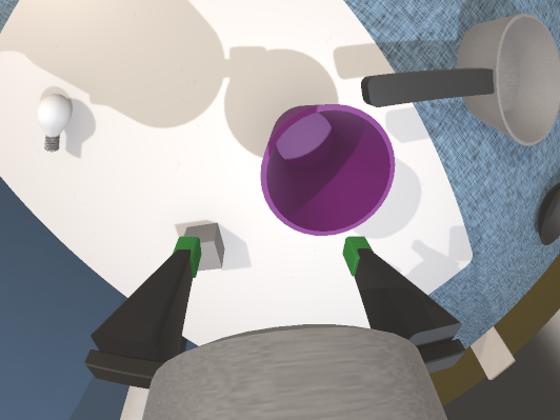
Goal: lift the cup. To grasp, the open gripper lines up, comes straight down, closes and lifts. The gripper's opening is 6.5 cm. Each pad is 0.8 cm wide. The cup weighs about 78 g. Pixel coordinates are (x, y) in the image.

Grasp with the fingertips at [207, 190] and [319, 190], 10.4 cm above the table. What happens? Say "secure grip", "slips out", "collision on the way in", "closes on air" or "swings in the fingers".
closes on air
